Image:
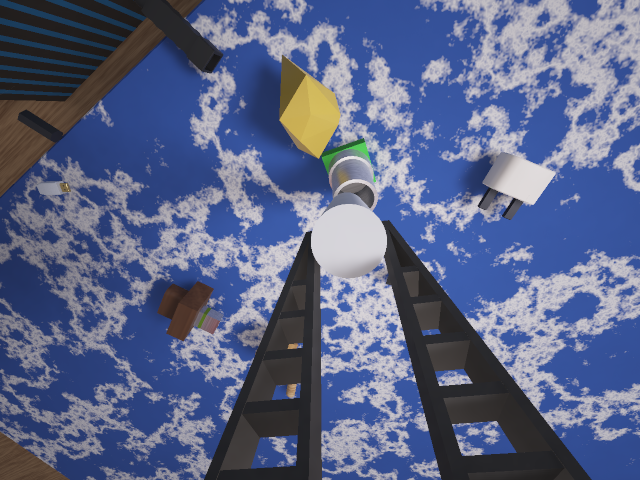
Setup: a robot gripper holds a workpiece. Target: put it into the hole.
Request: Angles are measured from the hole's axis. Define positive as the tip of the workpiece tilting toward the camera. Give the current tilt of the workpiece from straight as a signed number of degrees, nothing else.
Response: -27

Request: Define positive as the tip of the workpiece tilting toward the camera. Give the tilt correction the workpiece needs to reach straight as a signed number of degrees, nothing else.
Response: 27

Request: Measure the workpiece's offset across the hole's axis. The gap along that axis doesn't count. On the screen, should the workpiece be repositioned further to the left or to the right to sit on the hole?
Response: It should be repositioned further to the right.

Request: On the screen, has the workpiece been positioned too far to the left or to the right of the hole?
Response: It has been positioned too far to the left.
